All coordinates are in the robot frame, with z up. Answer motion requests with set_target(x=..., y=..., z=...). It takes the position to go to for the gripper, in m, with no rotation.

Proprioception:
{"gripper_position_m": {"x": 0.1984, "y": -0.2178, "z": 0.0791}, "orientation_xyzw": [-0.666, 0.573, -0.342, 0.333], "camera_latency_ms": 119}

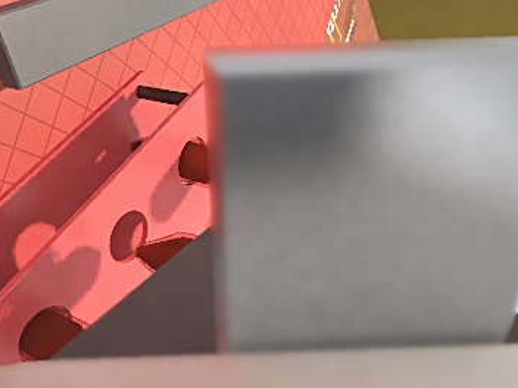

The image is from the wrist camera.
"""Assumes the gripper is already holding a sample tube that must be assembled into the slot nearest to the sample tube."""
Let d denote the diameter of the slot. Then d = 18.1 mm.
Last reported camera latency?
119 ms
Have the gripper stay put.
set_target(x=0.1984, y=-0.2178, z=0.0791)
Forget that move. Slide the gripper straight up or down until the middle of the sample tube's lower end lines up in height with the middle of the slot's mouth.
set_target(x=0.1984, y=-0.2178, z=0.0675)
